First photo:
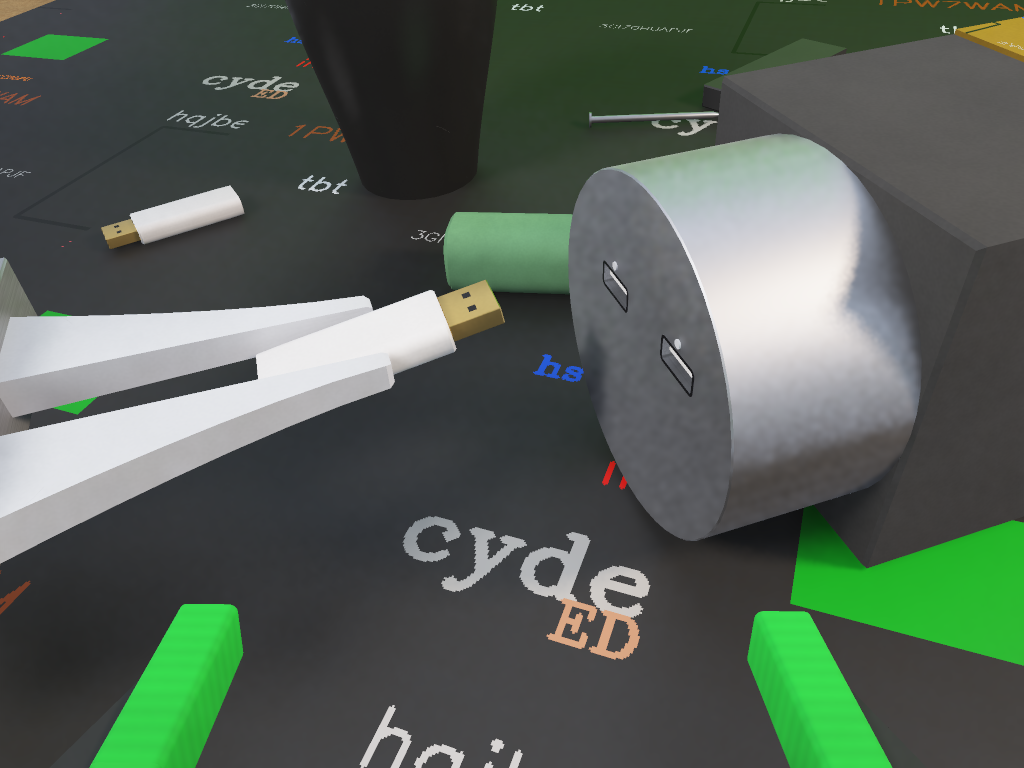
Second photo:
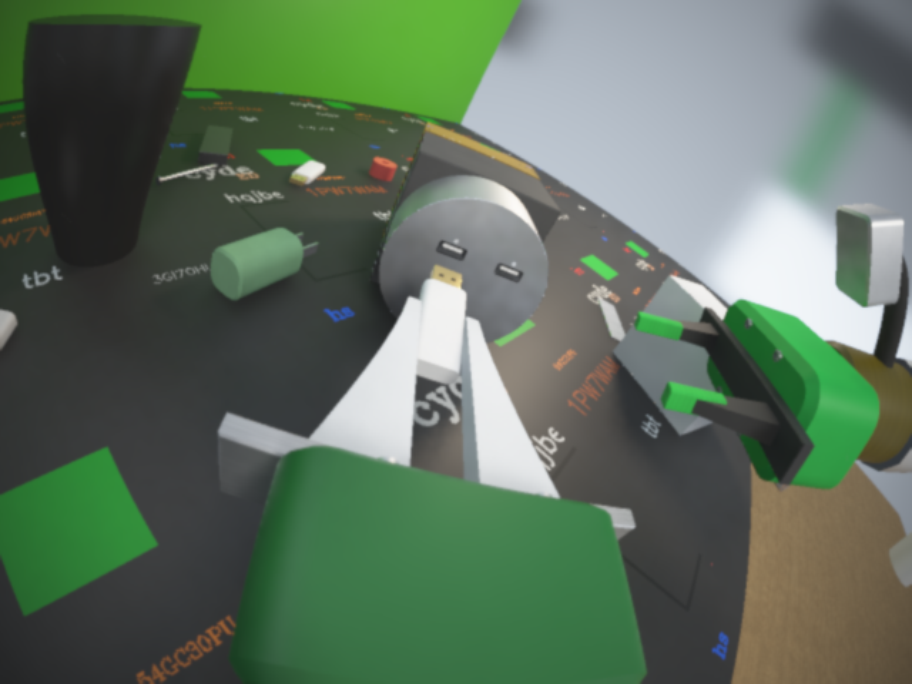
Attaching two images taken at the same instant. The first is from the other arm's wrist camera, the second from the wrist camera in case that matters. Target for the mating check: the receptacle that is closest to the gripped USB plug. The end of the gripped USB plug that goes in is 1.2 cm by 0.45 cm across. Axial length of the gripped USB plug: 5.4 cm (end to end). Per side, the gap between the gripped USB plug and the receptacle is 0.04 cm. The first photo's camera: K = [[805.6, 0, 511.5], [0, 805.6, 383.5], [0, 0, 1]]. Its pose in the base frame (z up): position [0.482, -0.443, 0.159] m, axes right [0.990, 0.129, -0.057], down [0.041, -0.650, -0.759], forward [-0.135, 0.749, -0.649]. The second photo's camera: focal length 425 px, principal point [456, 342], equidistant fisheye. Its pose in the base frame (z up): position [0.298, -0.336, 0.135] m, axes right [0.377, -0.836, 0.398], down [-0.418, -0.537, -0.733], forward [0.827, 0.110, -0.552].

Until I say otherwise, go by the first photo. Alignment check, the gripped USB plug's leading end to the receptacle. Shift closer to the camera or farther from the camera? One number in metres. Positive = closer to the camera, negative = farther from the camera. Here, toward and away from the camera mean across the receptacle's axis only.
0.0018
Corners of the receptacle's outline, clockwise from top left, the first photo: [604, 262], [627, 291], [626, 310], [604, 281]
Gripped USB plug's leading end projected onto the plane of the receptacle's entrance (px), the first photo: [609, 274]
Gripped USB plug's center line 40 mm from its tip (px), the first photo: [324, 363]
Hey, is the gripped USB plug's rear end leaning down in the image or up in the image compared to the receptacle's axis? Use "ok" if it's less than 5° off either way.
Down
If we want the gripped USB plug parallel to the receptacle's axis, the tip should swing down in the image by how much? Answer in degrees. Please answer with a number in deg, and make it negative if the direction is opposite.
7
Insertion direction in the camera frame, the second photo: [-0.02, -0.61, 0.79]
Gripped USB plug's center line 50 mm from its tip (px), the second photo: [434, 363]
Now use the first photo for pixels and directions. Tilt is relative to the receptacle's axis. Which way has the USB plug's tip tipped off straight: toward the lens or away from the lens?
Toward the lens, by 7°.
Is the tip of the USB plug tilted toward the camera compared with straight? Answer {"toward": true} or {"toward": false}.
{"toward": true}
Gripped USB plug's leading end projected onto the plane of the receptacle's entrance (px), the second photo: [446, 246]
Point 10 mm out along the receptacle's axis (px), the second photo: [451, 259]
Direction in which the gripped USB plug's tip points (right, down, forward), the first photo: [0.93, -0.35, 0.07]
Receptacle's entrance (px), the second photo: [451, 250]
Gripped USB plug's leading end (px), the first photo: [495, 300]
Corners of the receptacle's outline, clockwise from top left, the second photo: [441, 241], [466, 250], [461, 259], [437, 250]
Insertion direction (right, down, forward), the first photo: [0.95, -0.24, 0.20]
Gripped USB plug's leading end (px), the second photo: [446, 273]
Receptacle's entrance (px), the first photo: [615, 286]
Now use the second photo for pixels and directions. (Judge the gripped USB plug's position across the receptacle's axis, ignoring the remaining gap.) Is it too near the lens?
Yes
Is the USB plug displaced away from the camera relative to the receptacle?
No
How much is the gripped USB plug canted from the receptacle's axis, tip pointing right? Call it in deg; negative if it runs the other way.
5
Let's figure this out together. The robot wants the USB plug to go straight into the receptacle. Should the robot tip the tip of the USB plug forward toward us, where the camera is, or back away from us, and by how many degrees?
Back away from us, 8 degrees.
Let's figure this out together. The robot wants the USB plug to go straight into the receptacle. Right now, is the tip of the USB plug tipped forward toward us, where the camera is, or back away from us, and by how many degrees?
Forward toward us, 8 degrees.
